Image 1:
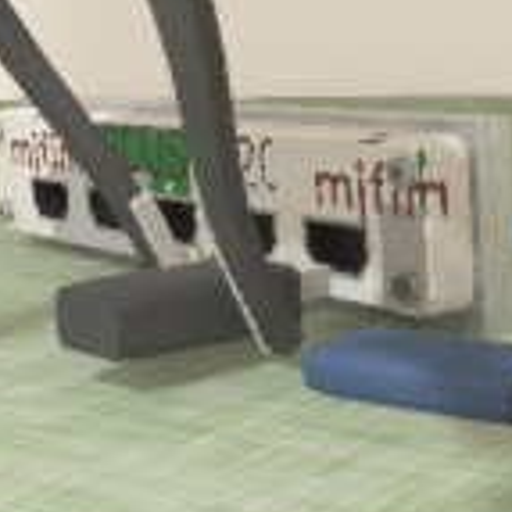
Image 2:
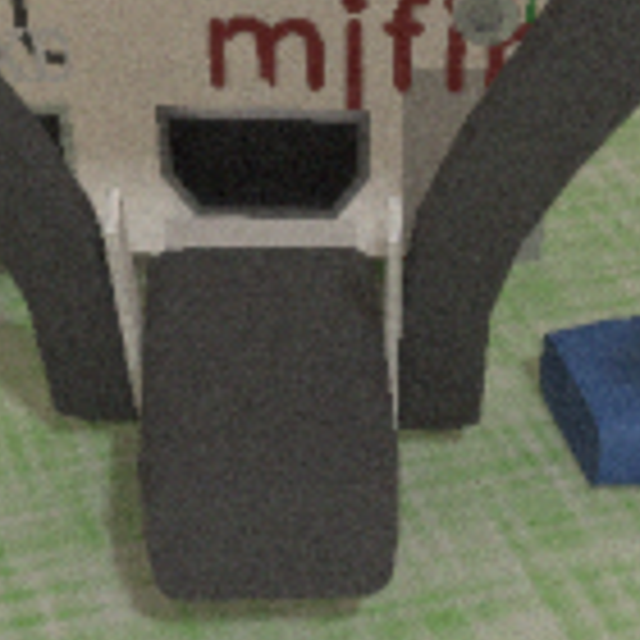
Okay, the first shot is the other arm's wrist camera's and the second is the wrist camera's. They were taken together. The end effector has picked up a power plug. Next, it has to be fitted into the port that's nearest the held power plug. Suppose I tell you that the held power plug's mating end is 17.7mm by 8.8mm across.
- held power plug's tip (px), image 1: [300, 284]
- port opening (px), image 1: [335, 247]
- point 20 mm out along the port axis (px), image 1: [250, 265]
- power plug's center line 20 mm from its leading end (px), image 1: [216, 299]
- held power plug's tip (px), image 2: [261, 261]
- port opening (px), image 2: [264, 164]
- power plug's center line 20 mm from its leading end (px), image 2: [265, 367]
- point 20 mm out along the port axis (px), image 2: [257, 270]
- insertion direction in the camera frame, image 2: [-0.03, -0.71, 0.71]
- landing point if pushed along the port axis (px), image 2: [264, 217]
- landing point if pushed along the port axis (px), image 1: [336, 276]
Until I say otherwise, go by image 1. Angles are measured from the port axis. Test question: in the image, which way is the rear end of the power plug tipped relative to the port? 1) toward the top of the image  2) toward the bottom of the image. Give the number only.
1
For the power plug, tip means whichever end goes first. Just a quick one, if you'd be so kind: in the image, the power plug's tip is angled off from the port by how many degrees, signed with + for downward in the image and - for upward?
+2°
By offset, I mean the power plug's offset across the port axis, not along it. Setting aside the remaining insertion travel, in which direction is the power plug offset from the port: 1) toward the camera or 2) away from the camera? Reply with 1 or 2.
2
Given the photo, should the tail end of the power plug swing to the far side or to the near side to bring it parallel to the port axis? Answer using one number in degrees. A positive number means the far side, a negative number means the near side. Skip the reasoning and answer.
4
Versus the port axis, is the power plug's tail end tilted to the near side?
yes
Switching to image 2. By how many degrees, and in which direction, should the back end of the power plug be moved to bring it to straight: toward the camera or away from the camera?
3°, away from the camera
